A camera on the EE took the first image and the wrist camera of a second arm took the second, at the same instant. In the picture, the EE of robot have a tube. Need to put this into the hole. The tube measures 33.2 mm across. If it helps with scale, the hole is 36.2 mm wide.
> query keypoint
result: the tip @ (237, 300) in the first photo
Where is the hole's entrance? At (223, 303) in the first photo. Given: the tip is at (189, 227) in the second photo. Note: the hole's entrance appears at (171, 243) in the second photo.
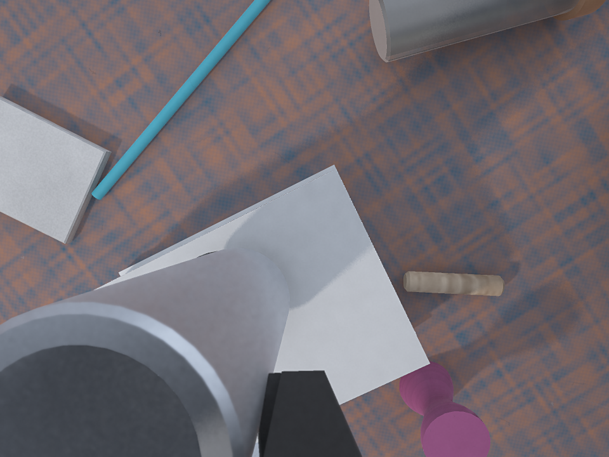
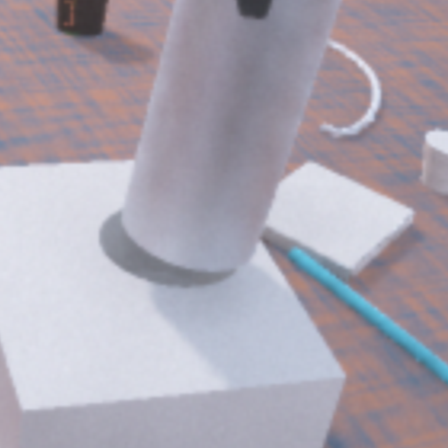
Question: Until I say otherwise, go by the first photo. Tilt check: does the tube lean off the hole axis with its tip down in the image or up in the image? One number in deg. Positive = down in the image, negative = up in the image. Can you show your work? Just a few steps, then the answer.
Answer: Tip at (237, 300)
50 mm back along its center line: (191, 348)
If it were straight, that would be at (191, 373)
The difference has a component of 24.3 px up in the image
At about 4.89 px/mm, that's 24.3 / 4.89 = 5.0 mm
Its rear end leans asin(5.0 / 50) = 6° that way, so its tip points down in the image
Answer: 6

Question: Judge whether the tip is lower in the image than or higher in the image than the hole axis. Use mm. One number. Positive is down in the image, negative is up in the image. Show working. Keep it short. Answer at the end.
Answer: Tip at (237, 300), hole at (223, 303)
Gap along the axis ≈ 9.4 mm
Pushed straight in, it lands at (242, 292)
Its miss has a component of 11.3 px up in the image
Scale that way ≈ 2.9 px/mm
Offset = 11.3 / 2.9 = 3.9 mm
Answer: -3.9

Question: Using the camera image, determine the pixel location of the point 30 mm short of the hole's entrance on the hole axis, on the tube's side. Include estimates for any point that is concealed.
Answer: (200, 336)

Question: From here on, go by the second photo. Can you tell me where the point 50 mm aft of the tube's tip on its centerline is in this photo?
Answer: (245, 40)

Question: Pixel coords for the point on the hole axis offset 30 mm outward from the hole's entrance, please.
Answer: (189, 137)

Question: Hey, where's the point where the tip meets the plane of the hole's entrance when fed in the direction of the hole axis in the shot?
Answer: (183, 260)

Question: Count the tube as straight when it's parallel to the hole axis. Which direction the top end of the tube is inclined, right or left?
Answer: It is inclined to the right.
